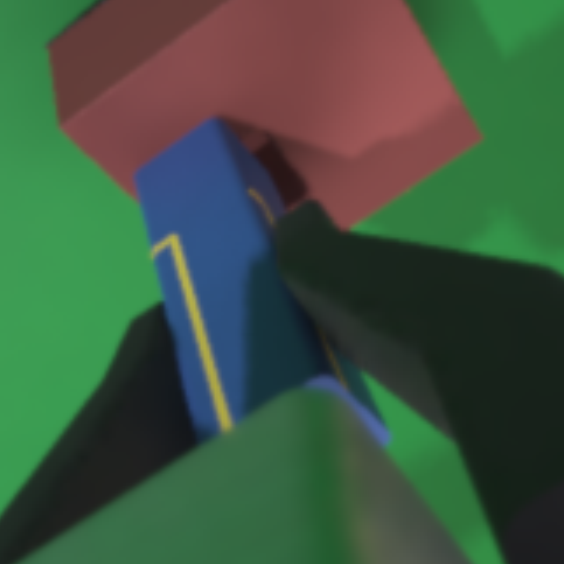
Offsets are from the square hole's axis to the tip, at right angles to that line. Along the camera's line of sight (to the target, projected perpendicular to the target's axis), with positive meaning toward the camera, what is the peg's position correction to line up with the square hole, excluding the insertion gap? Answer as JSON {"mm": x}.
{"mm": -8.8}
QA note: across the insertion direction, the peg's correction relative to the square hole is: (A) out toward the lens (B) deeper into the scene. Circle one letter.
B
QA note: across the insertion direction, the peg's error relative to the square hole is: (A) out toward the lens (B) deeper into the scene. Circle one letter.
A
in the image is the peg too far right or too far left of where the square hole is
too far left
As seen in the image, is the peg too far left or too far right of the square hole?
Too far left
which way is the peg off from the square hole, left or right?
left
